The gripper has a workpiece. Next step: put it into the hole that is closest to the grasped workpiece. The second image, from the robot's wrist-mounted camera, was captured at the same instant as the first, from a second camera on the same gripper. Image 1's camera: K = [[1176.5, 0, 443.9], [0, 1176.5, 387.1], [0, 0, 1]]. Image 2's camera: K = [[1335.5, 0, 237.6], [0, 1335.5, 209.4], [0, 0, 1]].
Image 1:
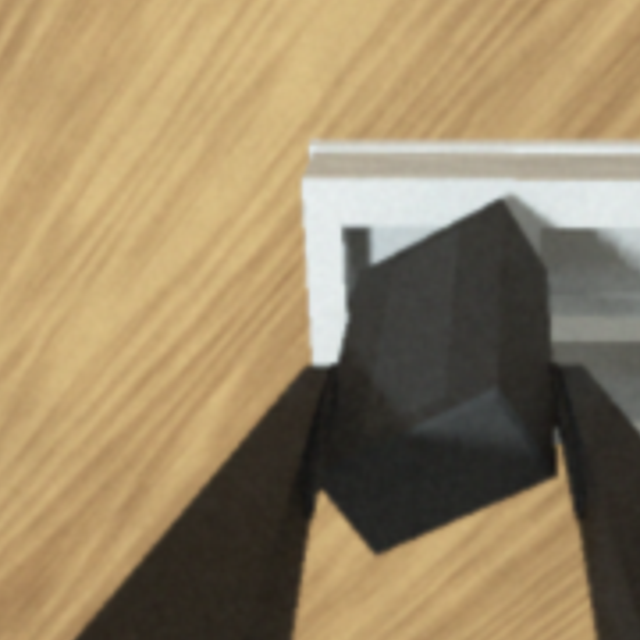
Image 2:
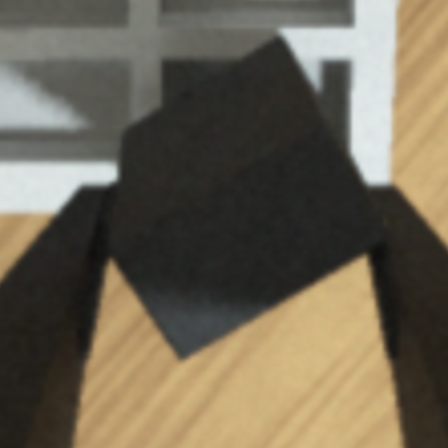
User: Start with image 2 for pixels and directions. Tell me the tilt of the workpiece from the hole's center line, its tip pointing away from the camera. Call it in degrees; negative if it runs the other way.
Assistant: +5
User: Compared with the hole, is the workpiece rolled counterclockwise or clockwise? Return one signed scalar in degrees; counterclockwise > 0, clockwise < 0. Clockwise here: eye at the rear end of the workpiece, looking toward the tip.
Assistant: +31
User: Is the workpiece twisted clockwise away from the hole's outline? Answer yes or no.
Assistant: No
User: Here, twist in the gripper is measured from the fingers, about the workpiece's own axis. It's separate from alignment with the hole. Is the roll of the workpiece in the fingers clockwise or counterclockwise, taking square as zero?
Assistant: Counterclockwise
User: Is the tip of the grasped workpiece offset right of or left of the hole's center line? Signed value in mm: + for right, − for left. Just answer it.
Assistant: -5
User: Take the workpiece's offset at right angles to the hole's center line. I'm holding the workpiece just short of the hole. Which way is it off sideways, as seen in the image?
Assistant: Left.
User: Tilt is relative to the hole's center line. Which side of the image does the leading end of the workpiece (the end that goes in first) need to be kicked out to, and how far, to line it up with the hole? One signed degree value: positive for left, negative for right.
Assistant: -2°
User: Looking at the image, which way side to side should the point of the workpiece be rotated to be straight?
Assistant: Right
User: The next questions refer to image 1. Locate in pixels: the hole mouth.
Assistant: (427, 272)
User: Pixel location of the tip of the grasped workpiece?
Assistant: (452, 269)
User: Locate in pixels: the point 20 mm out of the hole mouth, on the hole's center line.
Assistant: (423, 317)
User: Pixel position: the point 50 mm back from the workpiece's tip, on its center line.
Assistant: (438, 426)
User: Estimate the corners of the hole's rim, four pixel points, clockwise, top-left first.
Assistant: (341, 225), (513, 226), (510, 316), (345, 315)
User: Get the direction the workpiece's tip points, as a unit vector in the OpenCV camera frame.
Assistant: [0.05, -0.55, 0.84]
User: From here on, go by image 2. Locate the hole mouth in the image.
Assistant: (257, 110)
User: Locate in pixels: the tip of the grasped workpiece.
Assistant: (228, 123)
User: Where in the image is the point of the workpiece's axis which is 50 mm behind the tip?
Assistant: (245, 215)
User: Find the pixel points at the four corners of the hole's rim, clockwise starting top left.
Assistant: (161, 58), (353, 57), (349, 161), (163, 162)
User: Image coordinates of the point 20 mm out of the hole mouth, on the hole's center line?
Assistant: (261, 151)
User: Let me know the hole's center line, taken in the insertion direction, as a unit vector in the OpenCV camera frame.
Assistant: [-0.02, -0.37, 0.93]
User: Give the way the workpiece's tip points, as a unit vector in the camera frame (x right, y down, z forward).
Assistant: [-0.05, -0.29, 0.95]
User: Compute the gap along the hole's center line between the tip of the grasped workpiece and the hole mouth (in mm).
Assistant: 2 mm
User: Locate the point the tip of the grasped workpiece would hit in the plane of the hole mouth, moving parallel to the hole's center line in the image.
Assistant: (228, 119)
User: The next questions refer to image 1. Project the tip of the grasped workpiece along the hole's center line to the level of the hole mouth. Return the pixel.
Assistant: (452, 264)
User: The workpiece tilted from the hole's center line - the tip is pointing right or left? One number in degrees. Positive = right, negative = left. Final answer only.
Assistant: +1
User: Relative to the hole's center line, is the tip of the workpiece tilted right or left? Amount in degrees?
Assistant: Right, 1°
